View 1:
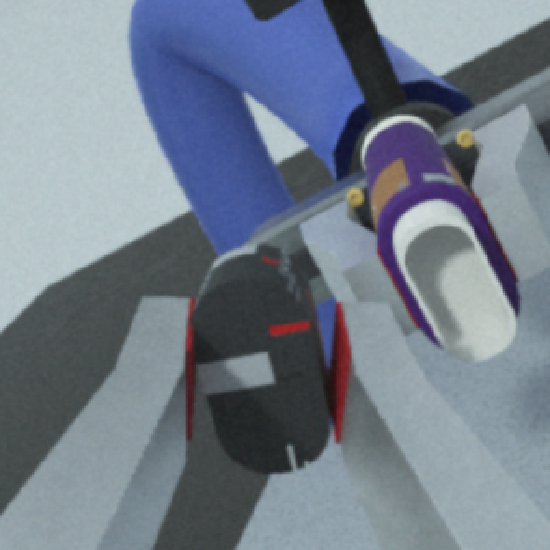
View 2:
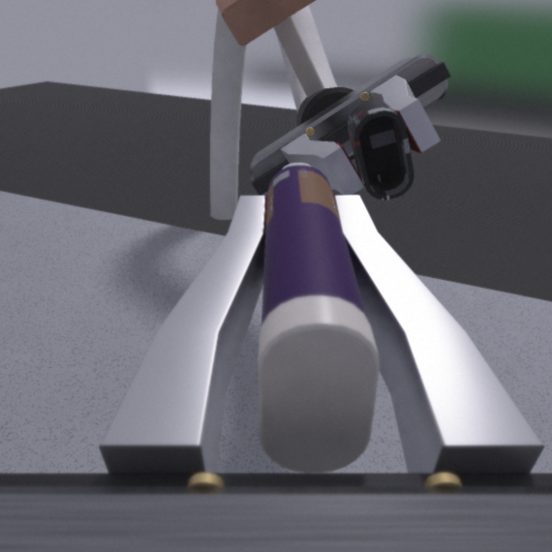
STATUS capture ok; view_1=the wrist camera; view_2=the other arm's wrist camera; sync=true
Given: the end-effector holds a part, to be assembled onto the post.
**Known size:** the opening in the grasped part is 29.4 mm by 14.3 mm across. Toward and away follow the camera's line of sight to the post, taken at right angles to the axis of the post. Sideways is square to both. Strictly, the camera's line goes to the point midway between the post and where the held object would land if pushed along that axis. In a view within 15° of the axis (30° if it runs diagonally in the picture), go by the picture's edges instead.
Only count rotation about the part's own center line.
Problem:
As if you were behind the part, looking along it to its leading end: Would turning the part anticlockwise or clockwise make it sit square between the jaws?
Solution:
clockwise
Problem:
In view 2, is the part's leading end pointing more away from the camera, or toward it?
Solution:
toward
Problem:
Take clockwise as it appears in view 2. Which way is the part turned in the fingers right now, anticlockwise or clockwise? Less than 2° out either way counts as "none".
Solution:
clockwise
